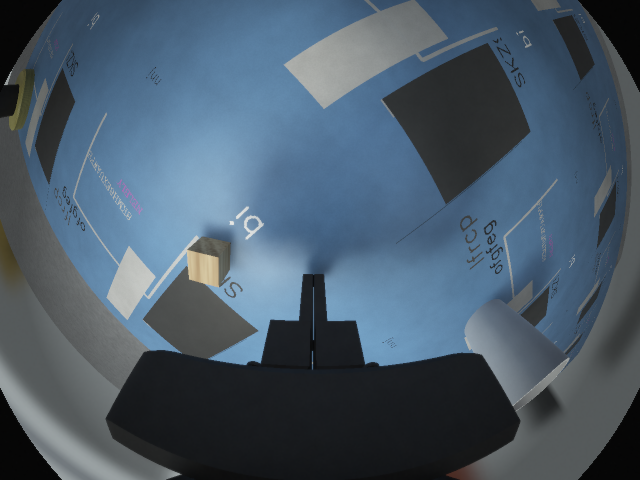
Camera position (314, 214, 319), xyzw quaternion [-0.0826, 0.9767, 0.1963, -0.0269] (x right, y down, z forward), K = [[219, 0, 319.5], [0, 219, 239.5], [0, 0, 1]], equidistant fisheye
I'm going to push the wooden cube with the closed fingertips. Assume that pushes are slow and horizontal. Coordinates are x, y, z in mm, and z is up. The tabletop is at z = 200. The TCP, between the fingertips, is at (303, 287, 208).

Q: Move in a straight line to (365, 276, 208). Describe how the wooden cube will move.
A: It slides, and turns counterclockwise by about 35° (seen from above).

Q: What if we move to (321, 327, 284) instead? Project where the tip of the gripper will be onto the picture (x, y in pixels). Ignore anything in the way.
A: (263, 426)

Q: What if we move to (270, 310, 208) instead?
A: (356, 314)
